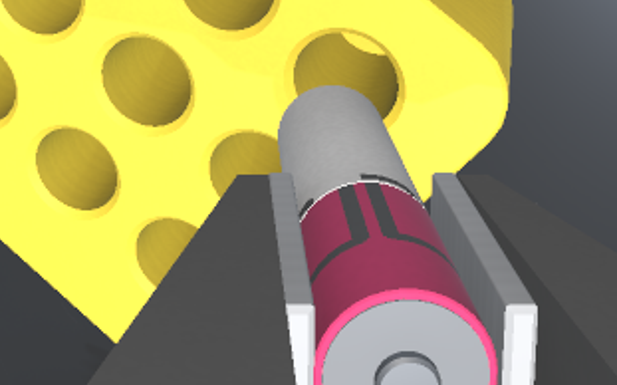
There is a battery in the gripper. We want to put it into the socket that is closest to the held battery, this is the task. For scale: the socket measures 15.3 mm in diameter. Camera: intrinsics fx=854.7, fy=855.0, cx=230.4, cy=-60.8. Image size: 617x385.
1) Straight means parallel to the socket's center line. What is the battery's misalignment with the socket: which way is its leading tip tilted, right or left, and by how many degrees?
Left, 14 degrees

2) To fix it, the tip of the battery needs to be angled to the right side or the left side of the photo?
It needs to be angled to the right side.

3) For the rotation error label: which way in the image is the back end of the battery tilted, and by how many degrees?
Right, 14°

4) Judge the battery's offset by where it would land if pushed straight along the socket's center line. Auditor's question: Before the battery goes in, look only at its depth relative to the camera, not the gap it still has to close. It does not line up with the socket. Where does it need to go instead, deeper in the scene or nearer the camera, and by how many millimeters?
Nearer the camera, 3.2 mm

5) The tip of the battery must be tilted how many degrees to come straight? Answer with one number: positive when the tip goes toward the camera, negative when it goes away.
+14°

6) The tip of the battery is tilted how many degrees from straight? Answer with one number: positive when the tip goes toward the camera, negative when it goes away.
-14°
